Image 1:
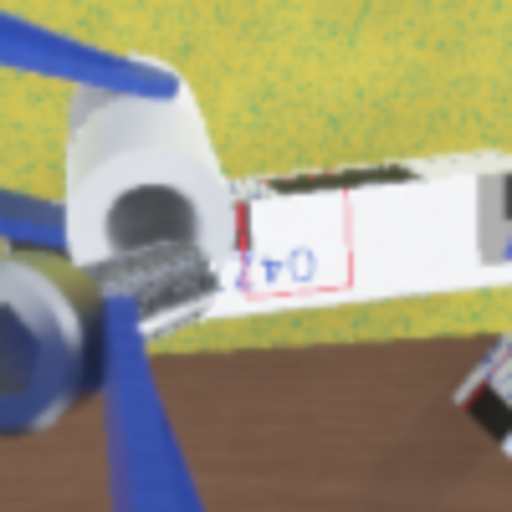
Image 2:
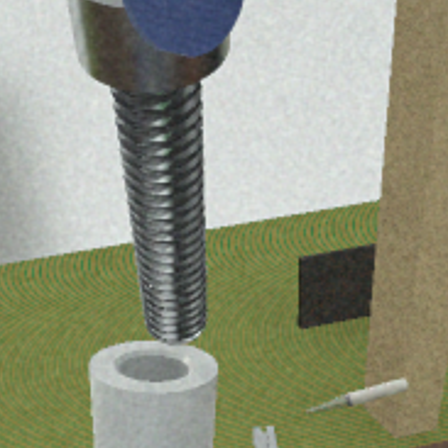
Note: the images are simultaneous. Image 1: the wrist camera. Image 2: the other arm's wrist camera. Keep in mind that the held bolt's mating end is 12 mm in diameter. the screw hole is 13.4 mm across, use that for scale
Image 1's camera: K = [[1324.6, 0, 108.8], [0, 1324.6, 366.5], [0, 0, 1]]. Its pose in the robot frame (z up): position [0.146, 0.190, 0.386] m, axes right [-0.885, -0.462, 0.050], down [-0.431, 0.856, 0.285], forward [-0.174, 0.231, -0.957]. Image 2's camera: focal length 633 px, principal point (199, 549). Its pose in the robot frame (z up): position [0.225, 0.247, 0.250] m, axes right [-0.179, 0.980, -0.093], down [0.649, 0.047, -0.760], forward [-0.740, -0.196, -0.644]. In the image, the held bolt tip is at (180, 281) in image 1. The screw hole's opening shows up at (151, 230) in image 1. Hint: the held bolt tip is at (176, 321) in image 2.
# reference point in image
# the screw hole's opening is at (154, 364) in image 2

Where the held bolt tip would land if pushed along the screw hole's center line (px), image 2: (175, 354)
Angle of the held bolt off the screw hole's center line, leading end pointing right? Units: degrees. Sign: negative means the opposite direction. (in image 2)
5
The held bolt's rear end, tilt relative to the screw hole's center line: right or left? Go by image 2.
Left
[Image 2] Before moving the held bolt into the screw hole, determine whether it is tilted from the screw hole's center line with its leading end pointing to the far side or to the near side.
Far side
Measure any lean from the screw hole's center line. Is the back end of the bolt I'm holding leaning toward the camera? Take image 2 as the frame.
Yes.
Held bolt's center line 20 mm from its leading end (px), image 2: (168, 229)
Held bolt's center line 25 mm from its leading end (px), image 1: (110, 307)
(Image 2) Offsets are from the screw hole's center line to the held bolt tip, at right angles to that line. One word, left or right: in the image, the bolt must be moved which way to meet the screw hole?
left
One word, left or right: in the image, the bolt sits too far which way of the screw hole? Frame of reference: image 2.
right
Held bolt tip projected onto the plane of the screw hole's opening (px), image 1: (177, 265)
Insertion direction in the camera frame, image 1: [-0.03, -0.41, 0.91]
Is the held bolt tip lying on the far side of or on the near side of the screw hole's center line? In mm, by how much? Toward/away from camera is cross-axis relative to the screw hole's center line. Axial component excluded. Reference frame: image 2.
5.0 mm to the far side
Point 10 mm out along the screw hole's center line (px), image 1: (155, 254)
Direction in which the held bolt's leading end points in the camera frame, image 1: [0.39, -0.19, 0.90]
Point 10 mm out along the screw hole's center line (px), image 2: (153, 310)
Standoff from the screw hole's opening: 6.4 mm
